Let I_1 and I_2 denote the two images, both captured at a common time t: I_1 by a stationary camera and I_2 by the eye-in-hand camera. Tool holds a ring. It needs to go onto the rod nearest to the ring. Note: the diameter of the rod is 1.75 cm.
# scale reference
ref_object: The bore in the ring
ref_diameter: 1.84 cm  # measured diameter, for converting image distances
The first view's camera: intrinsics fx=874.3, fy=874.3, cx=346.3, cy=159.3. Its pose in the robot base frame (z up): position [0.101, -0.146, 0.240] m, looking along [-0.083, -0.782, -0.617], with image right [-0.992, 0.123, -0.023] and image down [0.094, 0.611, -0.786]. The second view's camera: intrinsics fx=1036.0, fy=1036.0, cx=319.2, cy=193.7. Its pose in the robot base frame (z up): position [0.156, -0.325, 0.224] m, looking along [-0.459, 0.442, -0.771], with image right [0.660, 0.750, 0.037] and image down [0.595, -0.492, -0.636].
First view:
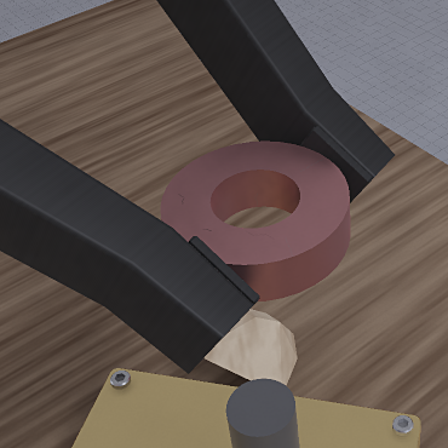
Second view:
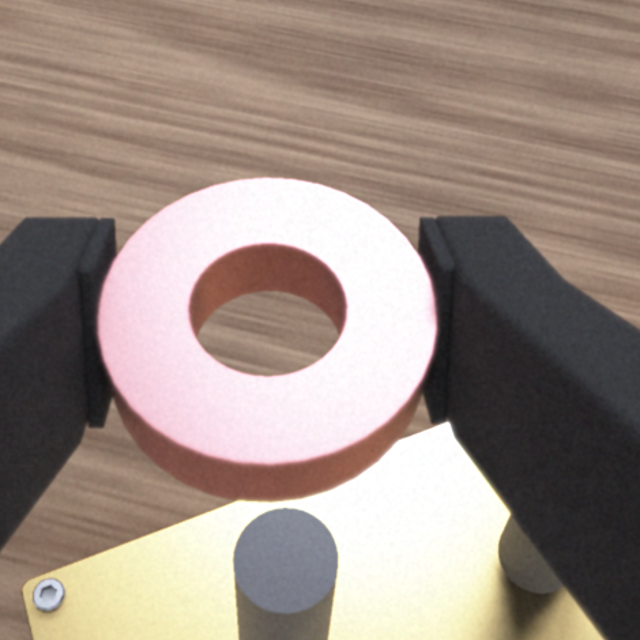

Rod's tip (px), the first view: (260, 406)
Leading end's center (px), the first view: (259, 235)
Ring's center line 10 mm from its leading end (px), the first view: (255, 199)
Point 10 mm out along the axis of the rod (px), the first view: (257, 381)
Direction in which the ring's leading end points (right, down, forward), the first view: [0.02, 0.79, 0.62]
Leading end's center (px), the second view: (268, 353)
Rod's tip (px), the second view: (286, 558)
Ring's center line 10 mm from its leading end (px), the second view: (268, 308)
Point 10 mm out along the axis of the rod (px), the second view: (286, 534)
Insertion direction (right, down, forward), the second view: [-0.04, 0.64, 0.77]
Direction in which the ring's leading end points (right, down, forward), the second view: [-0.04, 0.64, 0.77]
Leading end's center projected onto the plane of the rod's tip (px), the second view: (268, 536)
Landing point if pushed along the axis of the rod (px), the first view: (279, 405)
